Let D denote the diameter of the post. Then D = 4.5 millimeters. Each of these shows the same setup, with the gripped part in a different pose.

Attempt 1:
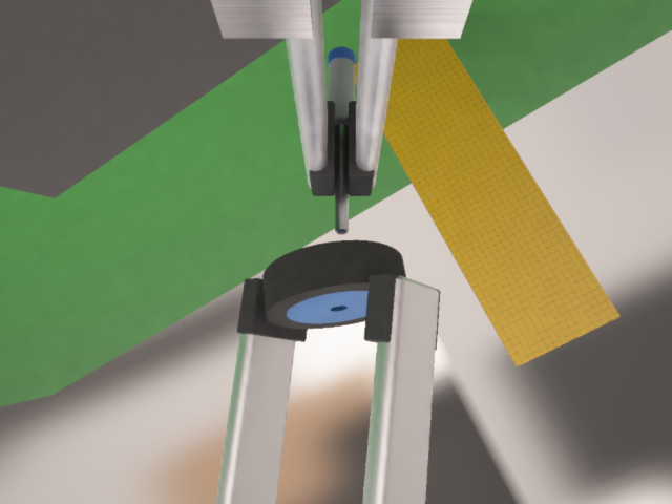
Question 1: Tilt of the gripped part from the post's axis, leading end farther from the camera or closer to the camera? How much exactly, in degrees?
6° farther
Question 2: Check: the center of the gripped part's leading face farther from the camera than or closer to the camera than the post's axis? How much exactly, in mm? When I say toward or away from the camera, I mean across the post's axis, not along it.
1.6 mm farther
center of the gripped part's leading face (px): (332,268)
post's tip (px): (341,233)

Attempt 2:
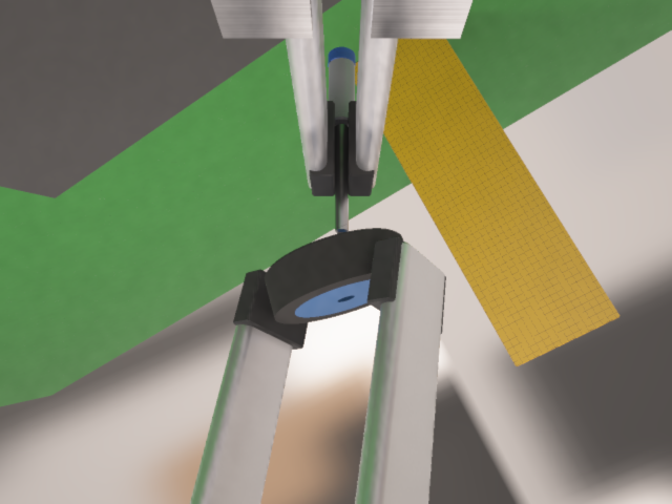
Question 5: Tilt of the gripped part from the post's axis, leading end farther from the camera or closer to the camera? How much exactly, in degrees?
2° farther
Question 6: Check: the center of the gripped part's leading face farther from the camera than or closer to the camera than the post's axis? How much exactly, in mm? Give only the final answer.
2.9 mm closer
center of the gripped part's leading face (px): (333,258)
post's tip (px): (341,233)

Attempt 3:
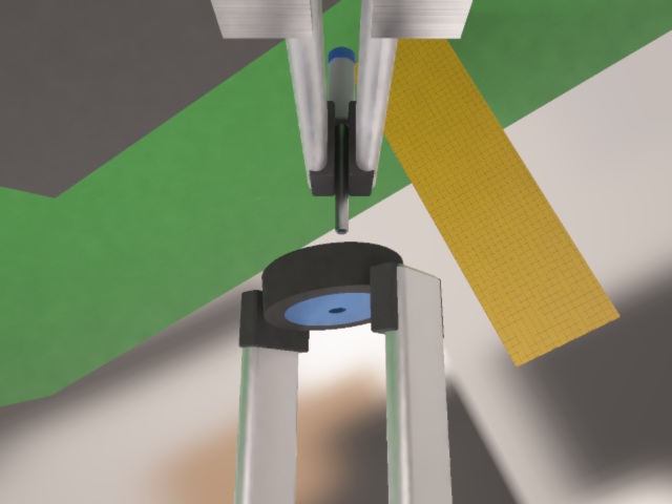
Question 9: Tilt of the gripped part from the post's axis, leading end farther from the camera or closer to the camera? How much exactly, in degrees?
6° farther
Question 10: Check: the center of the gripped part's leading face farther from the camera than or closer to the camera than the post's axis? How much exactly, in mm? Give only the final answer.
0.6 mm farther
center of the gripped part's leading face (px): (332,270)
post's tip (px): (341,233)

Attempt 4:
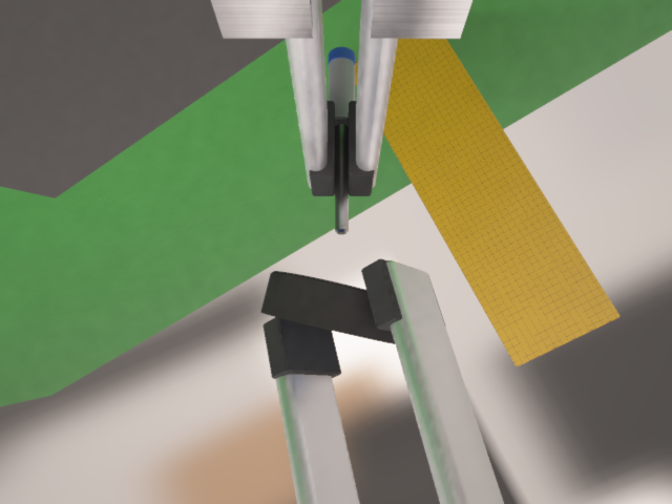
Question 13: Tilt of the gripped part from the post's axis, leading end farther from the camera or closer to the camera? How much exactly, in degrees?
10° closer
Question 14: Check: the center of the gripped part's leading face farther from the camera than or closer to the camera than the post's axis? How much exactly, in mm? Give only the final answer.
3.6 mm farther
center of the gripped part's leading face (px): (339,287)
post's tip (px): (341,233)

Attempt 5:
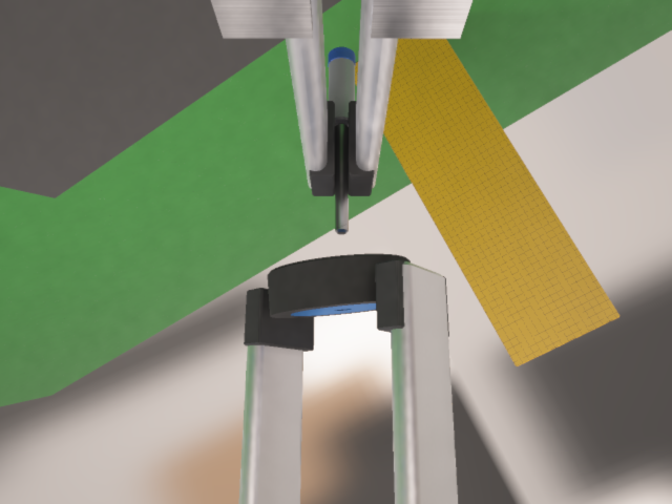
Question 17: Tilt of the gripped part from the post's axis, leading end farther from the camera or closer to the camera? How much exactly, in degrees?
6° closer
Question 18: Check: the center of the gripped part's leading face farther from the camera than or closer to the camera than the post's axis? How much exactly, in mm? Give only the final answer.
1.3 mm closer
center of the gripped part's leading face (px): (338,267)
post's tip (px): (341,233)
